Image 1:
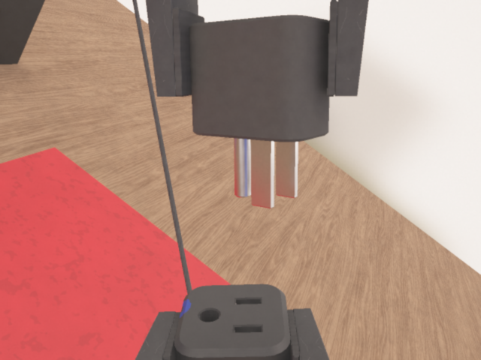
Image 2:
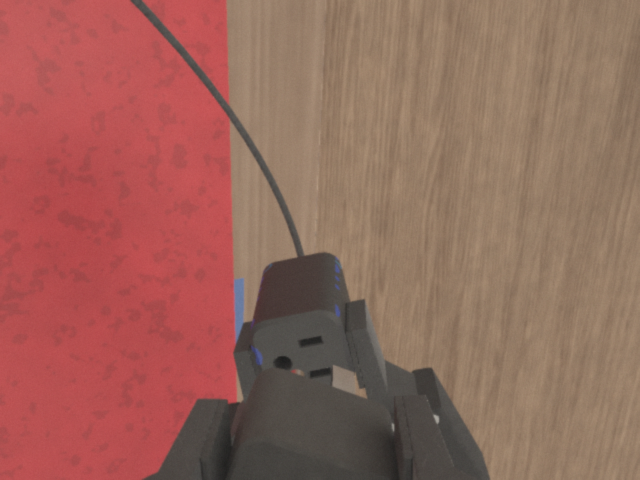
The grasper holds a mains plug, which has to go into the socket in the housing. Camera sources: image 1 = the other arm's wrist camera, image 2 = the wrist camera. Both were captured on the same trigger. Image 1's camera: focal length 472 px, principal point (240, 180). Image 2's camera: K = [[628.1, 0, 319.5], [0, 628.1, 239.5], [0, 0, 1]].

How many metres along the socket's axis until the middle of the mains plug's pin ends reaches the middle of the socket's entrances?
0.0302 m

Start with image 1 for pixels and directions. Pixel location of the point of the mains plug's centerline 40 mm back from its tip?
(259, 54)

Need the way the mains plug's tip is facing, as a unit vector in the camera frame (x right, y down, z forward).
[0.01, 0.98, 0.22]

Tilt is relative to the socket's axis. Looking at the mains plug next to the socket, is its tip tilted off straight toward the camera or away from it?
Its tip is tilted off toward the camera.

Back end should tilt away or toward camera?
toward

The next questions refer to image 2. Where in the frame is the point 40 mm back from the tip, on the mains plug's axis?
(311, 477)

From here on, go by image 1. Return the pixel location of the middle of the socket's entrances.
(229, 314)

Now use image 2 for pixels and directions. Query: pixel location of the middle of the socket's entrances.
(300, 360)

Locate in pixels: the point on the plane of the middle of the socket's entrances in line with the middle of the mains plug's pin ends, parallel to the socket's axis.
(319, 324)

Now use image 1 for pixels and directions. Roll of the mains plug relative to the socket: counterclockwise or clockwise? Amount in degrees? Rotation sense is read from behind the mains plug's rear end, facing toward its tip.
clockwise, 34°

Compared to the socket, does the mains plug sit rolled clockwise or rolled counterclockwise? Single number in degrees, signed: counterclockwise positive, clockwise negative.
-34

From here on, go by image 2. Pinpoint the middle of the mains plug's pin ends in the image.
(317, 383)

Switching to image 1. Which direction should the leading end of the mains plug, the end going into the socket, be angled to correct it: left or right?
right

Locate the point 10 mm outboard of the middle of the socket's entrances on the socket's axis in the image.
(228, 284)

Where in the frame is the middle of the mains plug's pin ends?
(259, 198)

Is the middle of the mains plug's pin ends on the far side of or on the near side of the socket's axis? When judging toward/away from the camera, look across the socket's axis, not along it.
far side

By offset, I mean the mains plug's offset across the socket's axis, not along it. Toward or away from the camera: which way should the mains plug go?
Toward the camera

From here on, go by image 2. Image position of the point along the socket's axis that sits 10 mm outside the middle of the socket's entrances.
(298, 379)

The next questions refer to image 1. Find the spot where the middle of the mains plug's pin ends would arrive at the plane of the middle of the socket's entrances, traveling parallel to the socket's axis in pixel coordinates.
(262, 289)

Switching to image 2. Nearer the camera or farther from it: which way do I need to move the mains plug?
Farther from it.

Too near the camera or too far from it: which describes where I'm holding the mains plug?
Too near the camera.

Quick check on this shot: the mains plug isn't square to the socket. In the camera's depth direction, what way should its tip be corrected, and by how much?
Toward the camera, 8°

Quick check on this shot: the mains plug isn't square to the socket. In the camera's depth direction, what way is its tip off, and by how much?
Away from the camera, 8°
